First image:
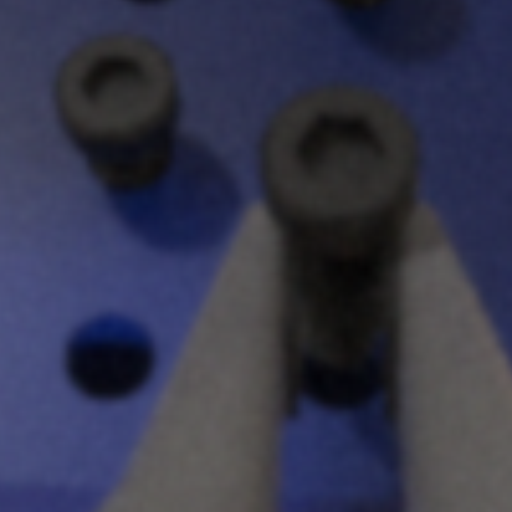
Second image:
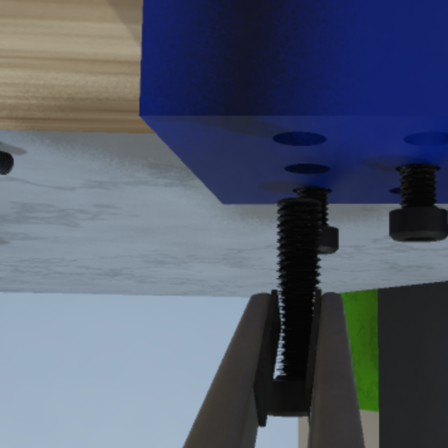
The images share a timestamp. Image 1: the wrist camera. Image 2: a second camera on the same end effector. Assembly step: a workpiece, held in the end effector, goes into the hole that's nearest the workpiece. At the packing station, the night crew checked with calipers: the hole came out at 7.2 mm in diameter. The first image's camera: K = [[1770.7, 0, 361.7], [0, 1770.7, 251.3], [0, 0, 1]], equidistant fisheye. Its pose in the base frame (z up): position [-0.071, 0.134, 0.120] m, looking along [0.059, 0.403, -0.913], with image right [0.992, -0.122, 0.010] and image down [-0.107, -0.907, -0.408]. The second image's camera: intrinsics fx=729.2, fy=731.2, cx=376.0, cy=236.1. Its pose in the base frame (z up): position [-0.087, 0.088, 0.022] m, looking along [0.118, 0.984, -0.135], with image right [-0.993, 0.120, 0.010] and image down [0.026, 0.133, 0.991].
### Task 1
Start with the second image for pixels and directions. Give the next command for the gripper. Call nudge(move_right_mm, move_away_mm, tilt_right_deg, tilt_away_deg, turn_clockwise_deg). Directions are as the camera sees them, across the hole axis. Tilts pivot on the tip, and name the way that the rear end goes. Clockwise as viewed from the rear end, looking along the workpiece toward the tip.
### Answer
nudge(0.0, 0.2, 0, 0, 0)
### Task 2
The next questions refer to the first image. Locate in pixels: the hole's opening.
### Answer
(340, 366)
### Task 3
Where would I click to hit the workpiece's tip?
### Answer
(340, 327)
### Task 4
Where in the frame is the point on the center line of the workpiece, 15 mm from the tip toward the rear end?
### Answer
(339, 239)
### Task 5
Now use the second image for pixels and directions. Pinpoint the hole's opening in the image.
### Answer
(299, 139)
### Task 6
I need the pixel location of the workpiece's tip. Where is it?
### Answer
(299, 201)
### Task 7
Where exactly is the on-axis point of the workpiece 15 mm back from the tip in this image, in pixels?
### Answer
(298, 316)
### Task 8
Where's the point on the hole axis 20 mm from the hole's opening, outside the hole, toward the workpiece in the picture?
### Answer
(299, 290)
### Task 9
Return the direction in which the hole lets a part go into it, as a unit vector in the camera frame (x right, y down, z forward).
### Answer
[-0.01, -0.99, 0.14]
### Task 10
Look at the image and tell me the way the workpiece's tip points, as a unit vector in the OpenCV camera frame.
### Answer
[-0.01, -0.99, 0.14]
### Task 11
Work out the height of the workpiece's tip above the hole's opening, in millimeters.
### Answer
8.4
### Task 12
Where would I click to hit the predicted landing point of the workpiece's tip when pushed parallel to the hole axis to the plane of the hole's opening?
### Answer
(299, 138)
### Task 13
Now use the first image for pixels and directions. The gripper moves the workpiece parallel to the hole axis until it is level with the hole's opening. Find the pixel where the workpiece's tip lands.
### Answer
(340, 368)
